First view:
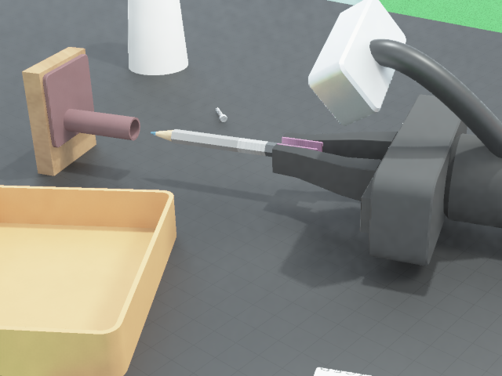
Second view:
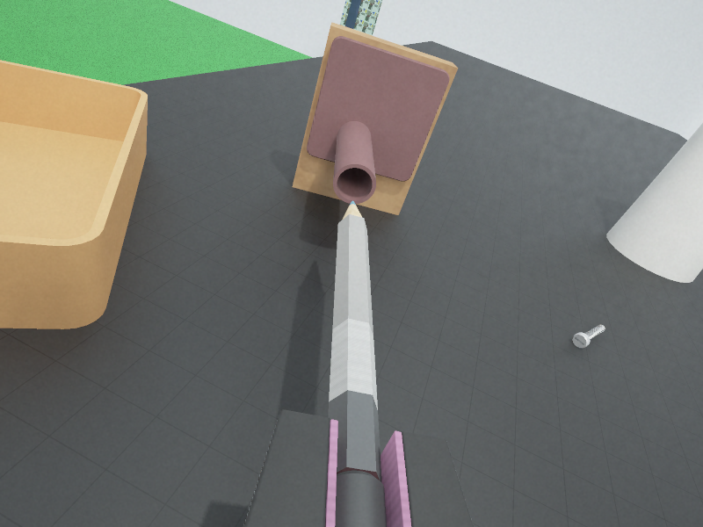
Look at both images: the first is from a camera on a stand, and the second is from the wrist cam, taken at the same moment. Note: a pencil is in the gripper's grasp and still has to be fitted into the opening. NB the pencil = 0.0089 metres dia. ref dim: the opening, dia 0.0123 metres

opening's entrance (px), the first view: (134, 128)
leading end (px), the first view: (150, 132)
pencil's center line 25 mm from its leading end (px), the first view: (186, 137)
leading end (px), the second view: (352, 202)
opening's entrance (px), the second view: (354, 184)
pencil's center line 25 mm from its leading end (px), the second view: (352, 242)
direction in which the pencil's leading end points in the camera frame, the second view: [0.00, -0.57, 0.82]
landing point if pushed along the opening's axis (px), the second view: (352, 186)
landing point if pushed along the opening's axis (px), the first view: (134, 130)

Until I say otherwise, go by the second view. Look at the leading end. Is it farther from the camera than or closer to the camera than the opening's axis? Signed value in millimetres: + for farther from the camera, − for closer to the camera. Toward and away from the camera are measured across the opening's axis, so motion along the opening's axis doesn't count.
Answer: 1

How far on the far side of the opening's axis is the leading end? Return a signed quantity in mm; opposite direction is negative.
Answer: 1
